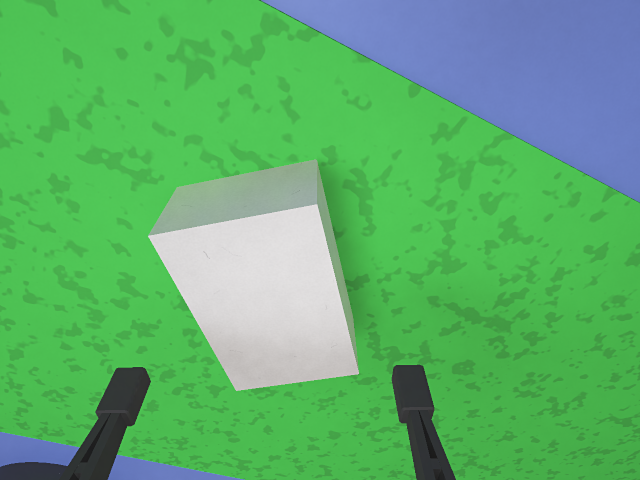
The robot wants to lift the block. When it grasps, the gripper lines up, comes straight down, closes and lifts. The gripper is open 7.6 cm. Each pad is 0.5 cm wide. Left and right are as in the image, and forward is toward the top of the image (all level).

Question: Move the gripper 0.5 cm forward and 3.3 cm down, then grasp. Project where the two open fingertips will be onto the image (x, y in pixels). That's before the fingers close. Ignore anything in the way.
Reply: [176, 290] and [379, 288]

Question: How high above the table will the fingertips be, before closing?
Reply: 1.9 cm

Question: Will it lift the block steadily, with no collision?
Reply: Yes
